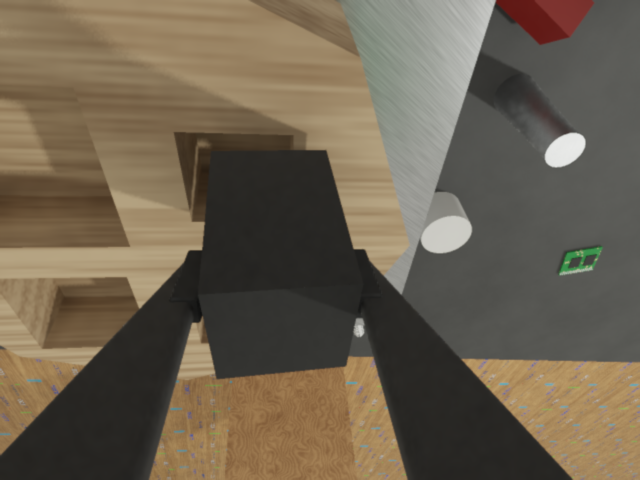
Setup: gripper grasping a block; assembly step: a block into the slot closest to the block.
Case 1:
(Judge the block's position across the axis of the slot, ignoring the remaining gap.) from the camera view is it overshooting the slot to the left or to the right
to the right
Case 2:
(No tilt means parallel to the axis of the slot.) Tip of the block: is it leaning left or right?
Left.
